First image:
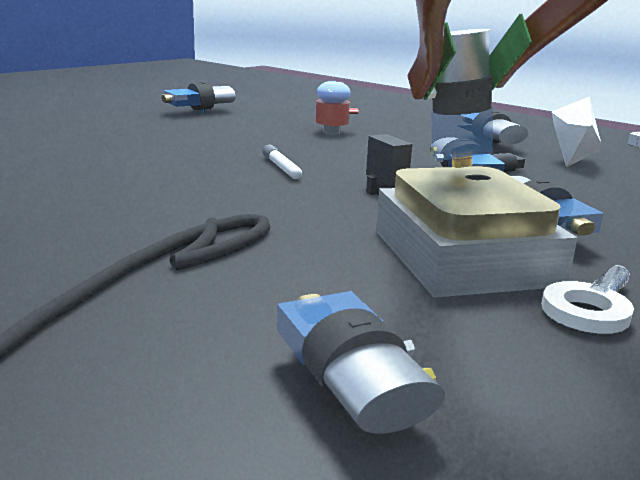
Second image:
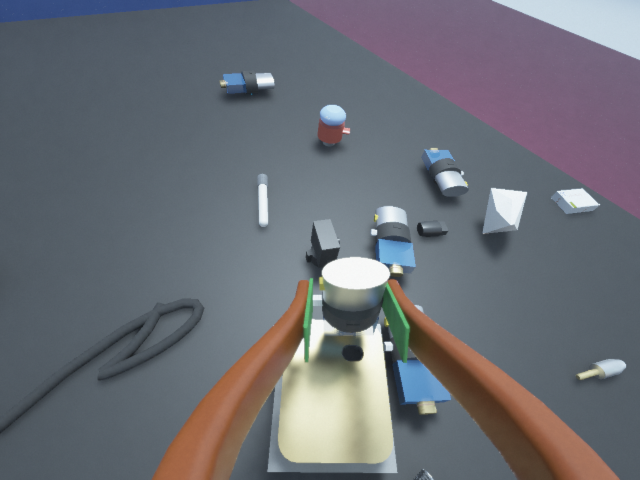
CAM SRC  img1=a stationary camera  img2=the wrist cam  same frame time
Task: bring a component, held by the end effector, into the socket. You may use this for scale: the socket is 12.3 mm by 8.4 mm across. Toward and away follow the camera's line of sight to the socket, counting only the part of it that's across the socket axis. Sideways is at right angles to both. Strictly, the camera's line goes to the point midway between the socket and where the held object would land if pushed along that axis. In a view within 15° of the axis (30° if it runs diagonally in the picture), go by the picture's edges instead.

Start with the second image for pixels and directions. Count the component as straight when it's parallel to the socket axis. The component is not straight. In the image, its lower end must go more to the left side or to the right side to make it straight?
left
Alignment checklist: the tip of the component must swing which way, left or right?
left
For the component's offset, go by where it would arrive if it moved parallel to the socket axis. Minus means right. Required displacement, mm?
-9 mm
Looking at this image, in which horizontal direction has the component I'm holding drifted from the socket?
To the left.
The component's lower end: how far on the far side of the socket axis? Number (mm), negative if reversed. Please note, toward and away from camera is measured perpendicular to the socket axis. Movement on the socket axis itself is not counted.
9
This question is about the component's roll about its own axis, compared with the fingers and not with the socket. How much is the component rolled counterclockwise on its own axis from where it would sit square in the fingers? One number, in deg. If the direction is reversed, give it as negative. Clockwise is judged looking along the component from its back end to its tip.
0.0
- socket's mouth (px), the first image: (477, 177)
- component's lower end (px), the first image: (462, 165)
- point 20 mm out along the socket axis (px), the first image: (483, 138)
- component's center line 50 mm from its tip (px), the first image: (461, 67)
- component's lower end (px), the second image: (347, 330)
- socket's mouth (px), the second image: (352, 353)
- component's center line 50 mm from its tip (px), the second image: (353, 291)
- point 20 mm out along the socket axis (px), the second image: (360, 342)
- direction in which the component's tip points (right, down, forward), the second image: [0.02, 0.61, 0.79]
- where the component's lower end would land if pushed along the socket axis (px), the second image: (346, 332)
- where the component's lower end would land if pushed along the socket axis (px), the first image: (461, 170)
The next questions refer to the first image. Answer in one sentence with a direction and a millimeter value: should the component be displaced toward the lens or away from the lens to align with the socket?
It should be displaced 9 mm toward the lens.
